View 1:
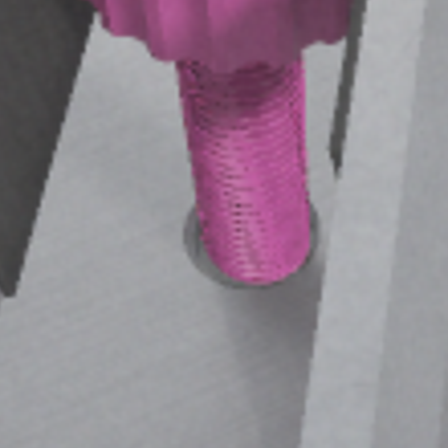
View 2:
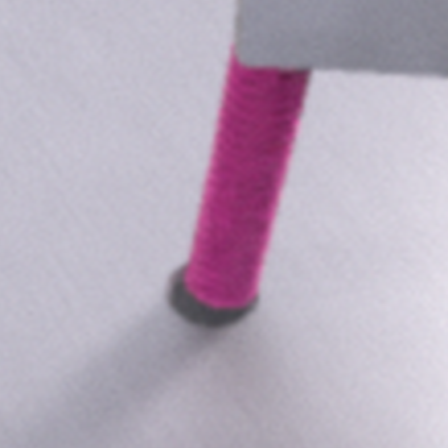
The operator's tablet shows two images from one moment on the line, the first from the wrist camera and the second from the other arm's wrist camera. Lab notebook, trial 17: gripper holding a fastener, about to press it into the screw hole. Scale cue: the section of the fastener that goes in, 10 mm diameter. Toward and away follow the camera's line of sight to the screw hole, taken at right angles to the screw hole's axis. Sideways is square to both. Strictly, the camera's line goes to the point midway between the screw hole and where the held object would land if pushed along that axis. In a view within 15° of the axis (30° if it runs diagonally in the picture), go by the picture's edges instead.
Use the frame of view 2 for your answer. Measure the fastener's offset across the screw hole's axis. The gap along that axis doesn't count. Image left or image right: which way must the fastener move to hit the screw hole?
Image left

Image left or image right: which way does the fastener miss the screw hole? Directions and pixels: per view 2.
Image right

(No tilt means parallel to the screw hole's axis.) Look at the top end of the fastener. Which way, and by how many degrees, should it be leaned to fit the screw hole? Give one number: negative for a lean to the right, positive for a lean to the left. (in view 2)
+6°

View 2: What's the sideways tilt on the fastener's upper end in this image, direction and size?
Right, 6°

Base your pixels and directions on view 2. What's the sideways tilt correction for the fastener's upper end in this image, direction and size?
Left, 6°

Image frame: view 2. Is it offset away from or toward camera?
Away

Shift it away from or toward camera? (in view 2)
Toward

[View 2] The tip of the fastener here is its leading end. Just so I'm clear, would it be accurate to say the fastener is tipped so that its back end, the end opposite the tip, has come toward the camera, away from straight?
No

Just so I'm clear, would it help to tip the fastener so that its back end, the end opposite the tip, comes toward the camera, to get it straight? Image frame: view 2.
Yes
